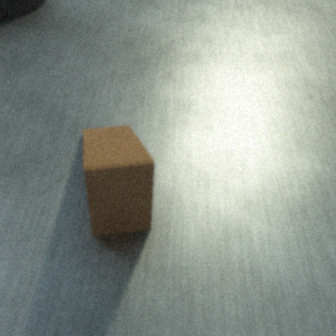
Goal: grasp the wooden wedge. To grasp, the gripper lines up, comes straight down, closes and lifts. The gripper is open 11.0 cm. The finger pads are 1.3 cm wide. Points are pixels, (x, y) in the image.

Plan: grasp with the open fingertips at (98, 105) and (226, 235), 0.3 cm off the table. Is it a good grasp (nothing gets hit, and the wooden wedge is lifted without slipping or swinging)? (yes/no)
no
